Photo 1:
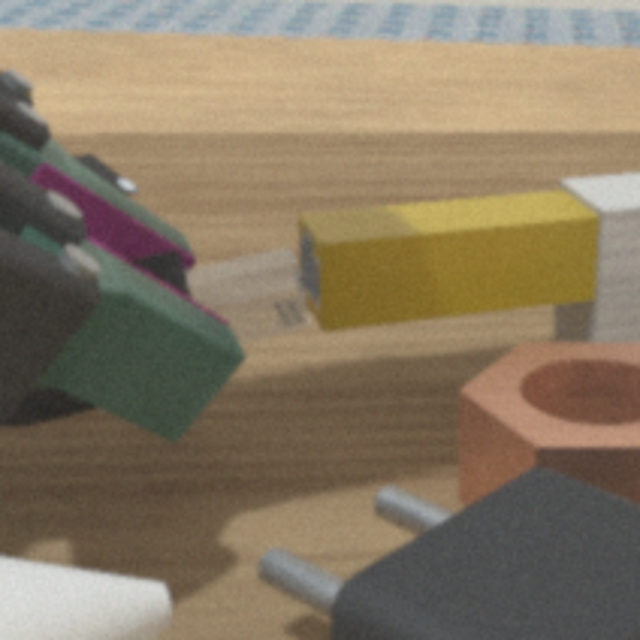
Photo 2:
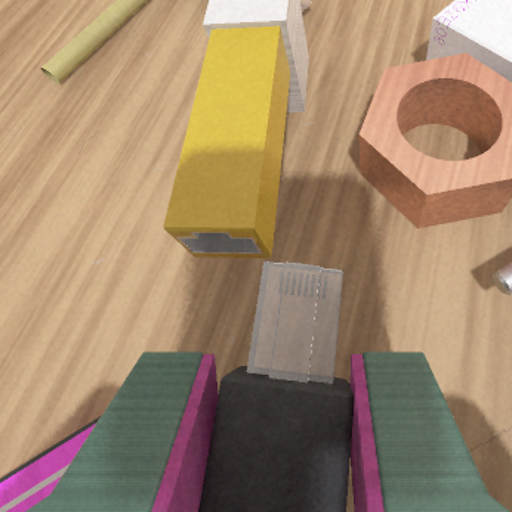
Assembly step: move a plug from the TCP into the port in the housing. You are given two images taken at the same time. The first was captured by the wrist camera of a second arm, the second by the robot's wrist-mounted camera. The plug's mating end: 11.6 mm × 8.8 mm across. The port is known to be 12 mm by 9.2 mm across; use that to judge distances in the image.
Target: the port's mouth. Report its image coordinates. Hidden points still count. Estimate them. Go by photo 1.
[309, 272]
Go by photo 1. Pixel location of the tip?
[300, 288]
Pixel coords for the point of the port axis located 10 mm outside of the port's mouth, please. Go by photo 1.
[243, 279]
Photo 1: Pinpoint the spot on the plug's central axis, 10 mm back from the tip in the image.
[230, 305]
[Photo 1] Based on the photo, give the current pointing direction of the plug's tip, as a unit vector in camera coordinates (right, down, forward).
[0.95, -0.24, 0.18]
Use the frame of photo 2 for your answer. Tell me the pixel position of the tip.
[304, 267]
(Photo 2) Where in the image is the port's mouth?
[220, 245]
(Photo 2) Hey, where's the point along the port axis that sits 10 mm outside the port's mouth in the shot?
[210, 306]
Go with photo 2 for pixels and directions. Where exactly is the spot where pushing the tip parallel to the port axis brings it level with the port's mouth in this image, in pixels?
[306, 239]
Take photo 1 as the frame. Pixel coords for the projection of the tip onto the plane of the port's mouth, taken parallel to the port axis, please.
[332, 284]
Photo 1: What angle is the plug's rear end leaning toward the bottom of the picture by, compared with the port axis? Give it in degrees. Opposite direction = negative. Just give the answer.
7.4
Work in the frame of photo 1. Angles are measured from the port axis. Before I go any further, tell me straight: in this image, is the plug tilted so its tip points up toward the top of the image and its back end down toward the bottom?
Yes
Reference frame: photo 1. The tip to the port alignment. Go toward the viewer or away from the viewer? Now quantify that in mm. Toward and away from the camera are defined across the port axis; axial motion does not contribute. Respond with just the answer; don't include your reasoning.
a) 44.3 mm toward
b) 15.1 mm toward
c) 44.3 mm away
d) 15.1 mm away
d
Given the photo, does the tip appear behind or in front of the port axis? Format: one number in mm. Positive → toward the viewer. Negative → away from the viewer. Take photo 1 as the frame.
15.1
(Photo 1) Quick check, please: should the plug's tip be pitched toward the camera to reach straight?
No
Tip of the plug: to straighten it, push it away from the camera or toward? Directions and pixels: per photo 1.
Away
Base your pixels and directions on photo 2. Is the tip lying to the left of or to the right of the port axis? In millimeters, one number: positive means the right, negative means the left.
13.6
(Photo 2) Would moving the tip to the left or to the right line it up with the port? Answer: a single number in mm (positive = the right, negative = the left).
-13.6
